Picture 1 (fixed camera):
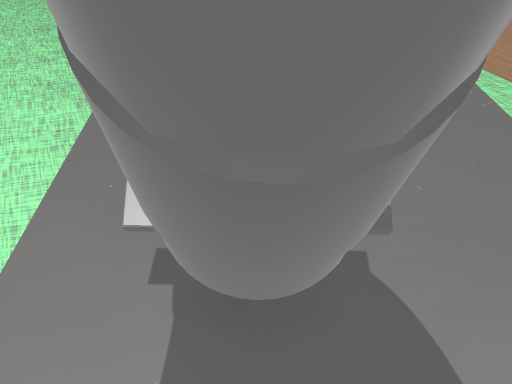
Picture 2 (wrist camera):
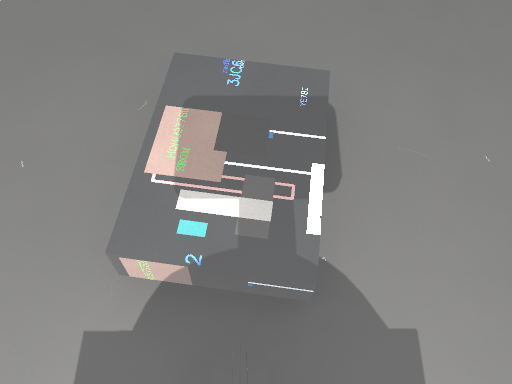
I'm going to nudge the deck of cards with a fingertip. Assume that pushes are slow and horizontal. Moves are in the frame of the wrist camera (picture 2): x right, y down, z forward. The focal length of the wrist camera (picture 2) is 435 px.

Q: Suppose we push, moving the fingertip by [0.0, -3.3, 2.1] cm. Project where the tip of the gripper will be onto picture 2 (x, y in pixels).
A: [242, 228]

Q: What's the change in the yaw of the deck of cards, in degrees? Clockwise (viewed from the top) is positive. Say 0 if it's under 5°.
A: 0

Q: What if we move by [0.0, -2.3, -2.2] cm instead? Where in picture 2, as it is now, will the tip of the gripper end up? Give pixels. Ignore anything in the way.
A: [235, 296]
